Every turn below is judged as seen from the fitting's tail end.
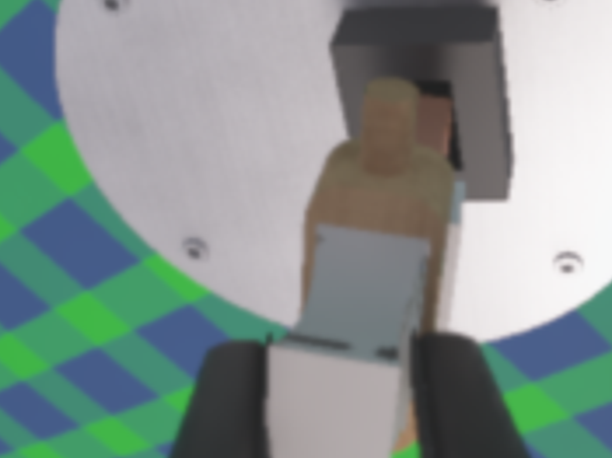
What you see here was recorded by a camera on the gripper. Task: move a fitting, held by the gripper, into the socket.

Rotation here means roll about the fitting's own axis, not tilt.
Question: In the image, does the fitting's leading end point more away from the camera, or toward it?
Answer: away
